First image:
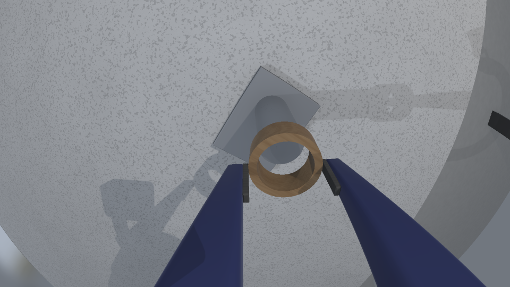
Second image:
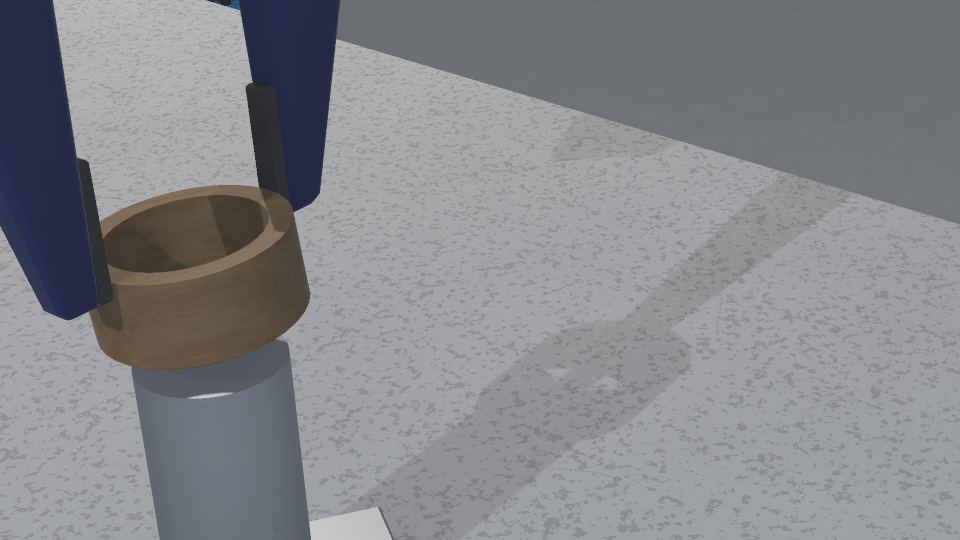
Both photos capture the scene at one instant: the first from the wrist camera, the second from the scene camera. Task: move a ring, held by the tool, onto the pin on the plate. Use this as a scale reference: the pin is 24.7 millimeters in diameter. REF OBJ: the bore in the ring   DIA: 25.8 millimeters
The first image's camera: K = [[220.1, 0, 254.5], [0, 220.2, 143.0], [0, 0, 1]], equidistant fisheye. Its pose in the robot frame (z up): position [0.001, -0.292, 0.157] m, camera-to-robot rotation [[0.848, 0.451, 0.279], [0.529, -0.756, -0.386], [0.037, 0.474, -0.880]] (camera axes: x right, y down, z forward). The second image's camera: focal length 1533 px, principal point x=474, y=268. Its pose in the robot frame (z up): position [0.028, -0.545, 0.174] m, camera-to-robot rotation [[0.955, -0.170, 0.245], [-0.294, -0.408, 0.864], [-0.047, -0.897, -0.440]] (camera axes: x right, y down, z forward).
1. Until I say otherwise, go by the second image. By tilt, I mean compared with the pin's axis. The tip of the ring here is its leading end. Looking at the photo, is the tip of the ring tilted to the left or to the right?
To the right.

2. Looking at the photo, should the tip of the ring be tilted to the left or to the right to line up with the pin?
To the left.

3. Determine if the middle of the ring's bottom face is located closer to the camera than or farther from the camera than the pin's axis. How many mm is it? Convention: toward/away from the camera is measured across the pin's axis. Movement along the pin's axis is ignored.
0.3 mm closer
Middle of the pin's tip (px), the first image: x=281, y=144
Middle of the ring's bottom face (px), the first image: x=283, y=152
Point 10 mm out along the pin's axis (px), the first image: x=284, y=154
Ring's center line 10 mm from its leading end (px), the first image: x=285, y=163
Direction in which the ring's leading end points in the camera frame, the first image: [0.04, -0.43, 0.90]
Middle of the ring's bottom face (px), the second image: x=204, y=314
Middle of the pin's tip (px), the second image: x=210, y=358
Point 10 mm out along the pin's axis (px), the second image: x=202, y=301
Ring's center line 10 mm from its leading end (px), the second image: x=190, y=257
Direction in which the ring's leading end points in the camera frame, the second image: [0.13, 0.88, 0.46]
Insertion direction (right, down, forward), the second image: [0.05, 0.90, 0.44]
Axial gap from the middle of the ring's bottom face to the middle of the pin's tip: 8.0 mm
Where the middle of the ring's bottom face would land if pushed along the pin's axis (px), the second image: x=210, y=358
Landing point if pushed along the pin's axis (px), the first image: x=281, y=145

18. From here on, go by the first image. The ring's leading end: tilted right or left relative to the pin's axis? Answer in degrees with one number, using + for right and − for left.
+3.1
